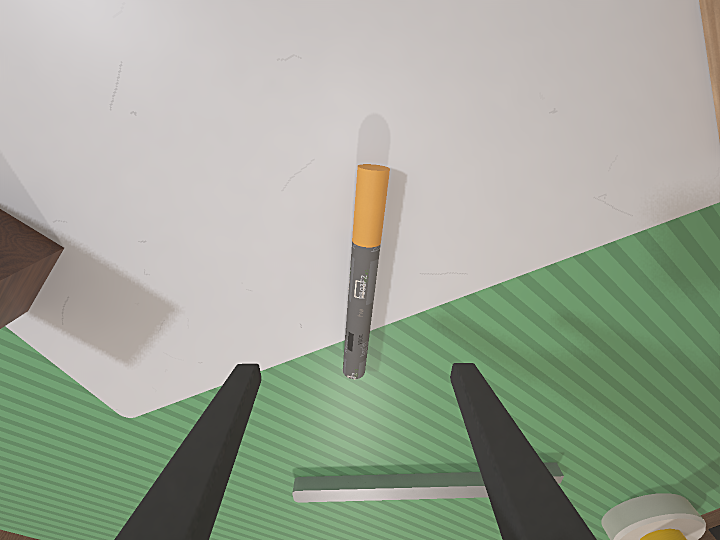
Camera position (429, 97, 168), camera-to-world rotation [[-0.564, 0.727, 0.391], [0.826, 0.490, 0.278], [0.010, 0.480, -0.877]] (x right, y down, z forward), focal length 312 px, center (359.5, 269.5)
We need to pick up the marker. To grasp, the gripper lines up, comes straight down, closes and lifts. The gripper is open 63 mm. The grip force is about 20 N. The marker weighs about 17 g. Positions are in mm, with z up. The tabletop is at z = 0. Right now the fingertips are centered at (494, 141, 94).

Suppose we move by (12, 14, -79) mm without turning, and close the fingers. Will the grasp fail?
Yes

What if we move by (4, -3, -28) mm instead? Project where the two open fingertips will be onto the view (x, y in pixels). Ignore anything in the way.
(267, 321) and (420, 320)

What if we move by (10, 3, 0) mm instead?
(256, 393) and (438, 392)
